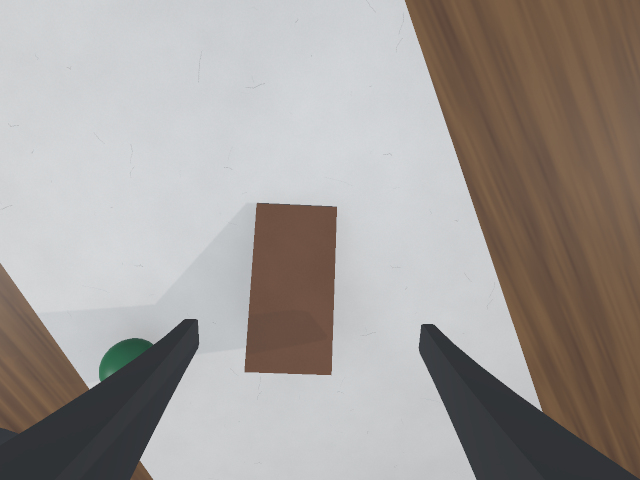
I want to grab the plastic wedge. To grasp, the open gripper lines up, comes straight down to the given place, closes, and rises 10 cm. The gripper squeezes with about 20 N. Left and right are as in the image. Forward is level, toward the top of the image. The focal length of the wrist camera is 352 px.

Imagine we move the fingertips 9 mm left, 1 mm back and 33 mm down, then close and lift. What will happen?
It's held firmly, and lifts cleanly.
